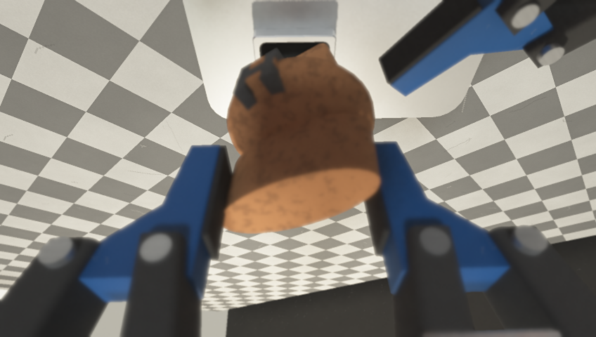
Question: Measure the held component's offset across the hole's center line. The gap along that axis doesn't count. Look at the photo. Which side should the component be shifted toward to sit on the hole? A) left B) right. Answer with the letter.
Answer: A

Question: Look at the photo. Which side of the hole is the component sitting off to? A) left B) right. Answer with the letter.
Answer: B

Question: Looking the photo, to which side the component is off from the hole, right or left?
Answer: Right

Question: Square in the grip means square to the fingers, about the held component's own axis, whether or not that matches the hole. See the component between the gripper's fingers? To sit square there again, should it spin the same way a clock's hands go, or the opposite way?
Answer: It should spin the same way as a clock's hands, by 31°.

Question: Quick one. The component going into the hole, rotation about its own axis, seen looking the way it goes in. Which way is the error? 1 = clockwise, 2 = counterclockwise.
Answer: 2

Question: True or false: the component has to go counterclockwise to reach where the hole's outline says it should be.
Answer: False.

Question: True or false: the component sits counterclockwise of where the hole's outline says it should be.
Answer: True.

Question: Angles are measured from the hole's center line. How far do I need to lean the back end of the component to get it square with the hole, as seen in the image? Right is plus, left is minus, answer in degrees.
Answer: 5°

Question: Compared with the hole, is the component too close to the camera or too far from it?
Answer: Too close

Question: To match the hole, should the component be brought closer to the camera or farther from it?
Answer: Farther

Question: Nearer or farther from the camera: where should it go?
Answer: farther
